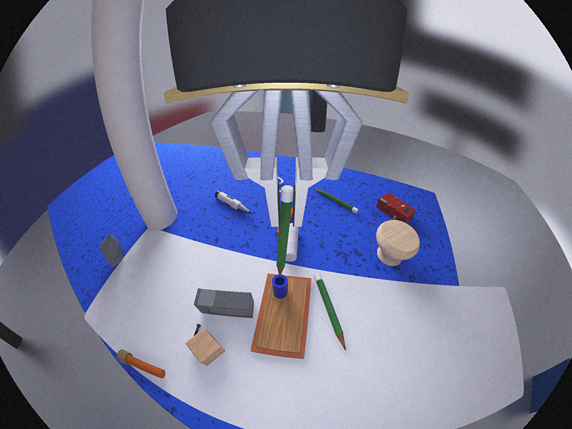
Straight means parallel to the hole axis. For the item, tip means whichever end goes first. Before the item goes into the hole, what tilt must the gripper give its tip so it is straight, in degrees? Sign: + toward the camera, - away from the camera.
-4.2°

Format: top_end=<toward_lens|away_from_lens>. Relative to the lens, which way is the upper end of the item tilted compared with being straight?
top_end=away_from_lens

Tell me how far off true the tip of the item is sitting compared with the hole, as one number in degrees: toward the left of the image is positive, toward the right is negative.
4.7°
